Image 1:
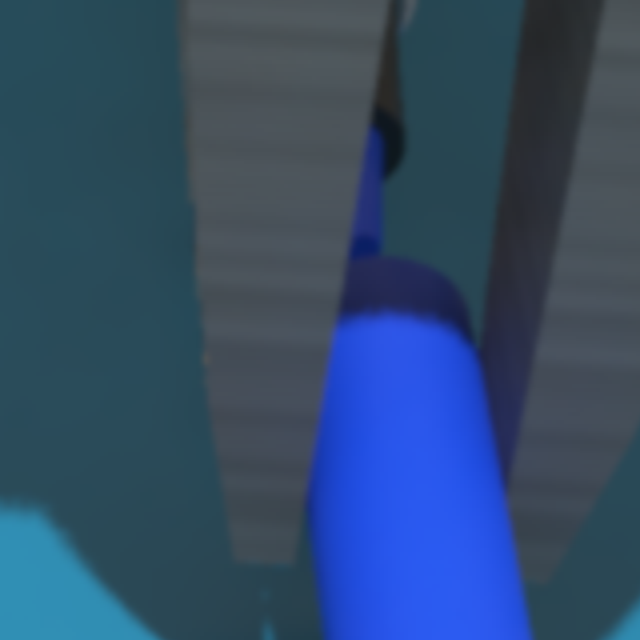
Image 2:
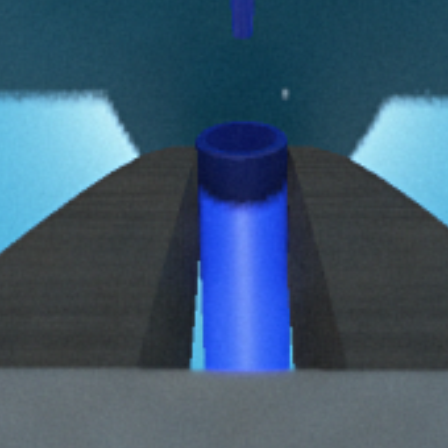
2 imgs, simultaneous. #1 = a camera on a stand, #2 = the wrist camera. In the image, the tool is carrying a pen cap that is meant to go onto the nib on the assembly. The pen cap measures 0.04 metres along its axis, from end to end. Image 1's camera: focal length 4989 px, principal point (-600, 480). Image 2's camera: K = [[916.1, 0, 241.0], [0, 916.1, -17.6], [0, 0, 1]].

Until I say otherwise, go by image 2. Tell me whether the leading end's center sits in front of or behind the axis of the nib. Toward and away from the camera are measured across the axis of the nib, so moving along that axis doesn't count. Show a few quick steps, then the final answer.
Image 2: leading end at (241, 137), nib at (242, 36)
Image 1: leading end at (377, 329), nib at (362, 250)
Let g be the gap along the axis, d the offset away from image 2's camera, and s the offset to the right in image 2
s ≈ -0.1 mm
In image 2 it looks 11.4 mm out along the axis: 0.96 g - 0.29 d = 11.4
In image 1 it looks 4.5 mm out along the axis: 0.56 g + 0.81 d + 0.18 s = 4.5
Solving: g = 11.2 mm, d = -2.2 mm
Answer: In front
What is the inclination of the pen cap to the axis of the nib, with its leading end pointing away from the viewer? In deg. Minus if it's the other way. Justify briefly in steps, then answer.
Leading end at (241, 137)
20 mm back along its center line: (245, 295)
If it were straight, that would be at (240, 295)
The difference has a component of 0.2 px toward the viewer
At about 4.78 px/mm, that's 0.2 / 4.78 = 0.0 mm
Its rear end leans asin(0.0 / 20) = 0° that way
Answer: 0
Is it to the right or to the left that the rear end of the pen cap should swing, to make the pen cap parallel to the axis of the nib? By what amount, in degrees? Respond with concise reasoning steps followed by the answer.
Leading end at (241, 137)
20 mm back along its center line: (245, 295)
If it were straight, that would be at (240, 295)
The difference has a component of 5.1 px to the right
At about 8.46 px/mm, that's 5.1 / 8.46 = 0.6 mm
Its rear end leans asin(0.6 / 20) = 2° that way, so its leading end points to the left
Answer: Left, 2°
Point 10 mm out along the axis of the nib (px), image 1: (372, 348)
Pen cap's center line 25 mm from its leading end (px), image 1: (421, 603)
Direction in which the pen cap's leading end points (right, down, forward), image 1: [0.07, -0.59, 0.80]
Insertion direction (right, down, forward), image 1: [0.10, -0.59, 0.80]
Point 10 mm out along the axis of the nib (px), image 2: (242, 119)
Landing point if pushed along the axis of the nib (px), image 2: (241, 41)
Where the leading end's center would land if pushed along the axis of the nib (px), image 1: (365, 219)
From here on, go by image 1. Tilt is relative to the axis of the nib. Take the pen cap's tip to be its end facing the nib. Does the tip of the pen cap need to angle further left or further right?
Further right
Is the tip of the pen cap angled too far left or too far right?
Too far left
